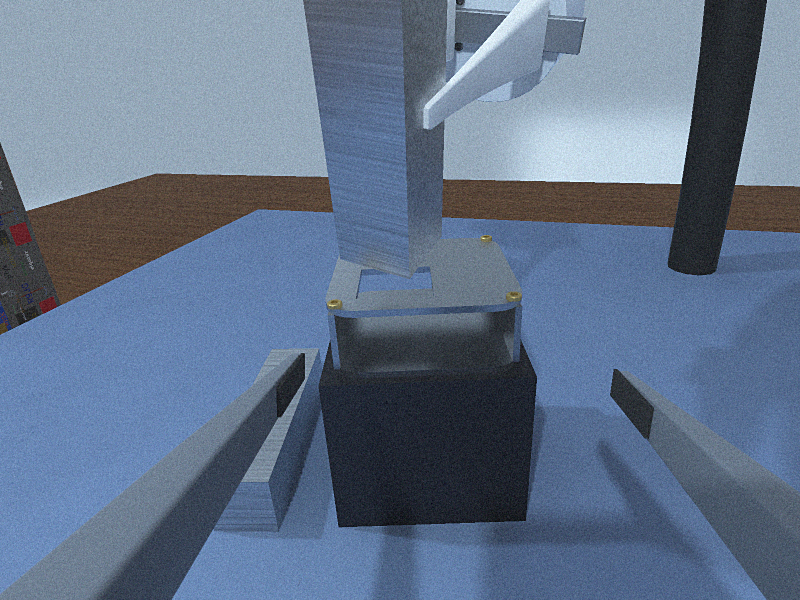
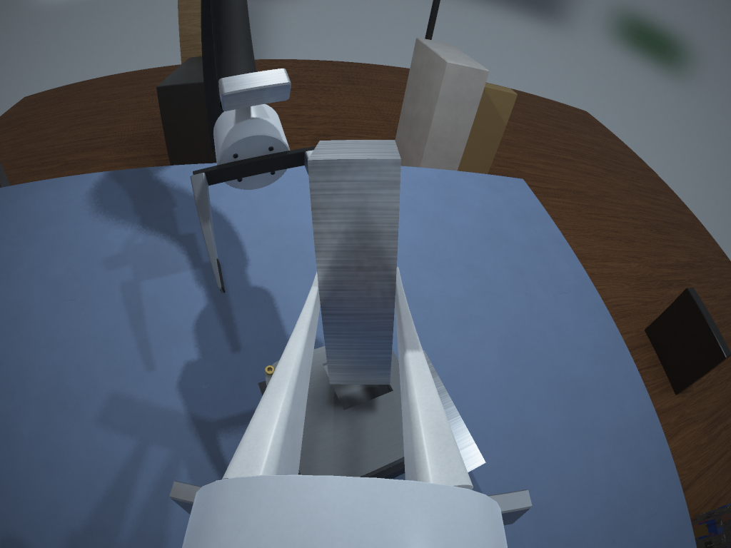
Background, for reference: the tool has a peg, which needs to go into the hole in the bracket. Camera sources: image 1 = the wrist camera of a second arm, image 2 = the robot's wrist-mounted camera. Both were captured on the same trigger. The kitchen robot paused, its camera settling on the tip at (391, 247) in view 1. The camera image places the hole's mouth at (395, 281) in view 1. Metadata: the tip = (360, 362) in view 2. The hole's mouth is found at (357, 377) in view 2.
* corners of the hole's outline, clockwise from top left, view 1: (361, 269), (429, 266), (433, 295), (355, 298)
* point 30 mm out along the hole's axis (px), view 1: (391, 221)
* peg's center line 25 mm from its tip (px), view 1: (389, 200)
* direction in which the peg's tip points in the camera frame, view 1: [0.03, 0.74, 0.67]
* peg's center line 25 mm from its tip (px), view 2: (359, 333)
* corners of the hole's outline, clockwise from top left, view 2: (322, 363), (369, 347), (393, 390), (343, 410)
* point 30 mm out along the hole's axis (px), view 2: (363, 356)
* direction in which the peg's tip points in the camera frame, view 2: [0.01, 0.83, 0.56]
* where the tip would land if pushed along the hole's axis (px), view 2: (357, 374)
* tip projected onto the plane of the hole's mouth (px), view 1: (394, 283)
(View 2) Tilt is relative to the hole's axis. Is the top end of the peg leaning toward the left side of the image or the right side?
Left side
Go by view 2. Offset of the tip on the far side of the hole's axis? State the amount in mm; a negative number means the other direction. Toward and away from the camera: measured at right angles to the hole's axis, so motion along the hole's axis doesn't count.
+1.9
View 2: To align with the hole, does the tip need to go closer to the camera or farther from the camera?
closer
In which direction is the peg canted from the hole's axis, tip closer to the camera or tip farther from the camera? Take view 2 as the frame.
closer
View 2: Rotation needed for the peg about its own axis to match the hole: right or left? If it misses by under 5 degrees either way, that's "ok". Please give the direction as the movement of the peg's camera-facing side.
right
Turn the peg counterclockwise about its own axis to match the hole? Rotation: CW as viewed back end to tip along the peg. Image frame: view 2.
yes
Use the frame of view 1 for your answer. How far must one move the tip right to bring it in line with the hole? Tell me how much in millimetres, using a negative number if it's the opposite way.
+0.6
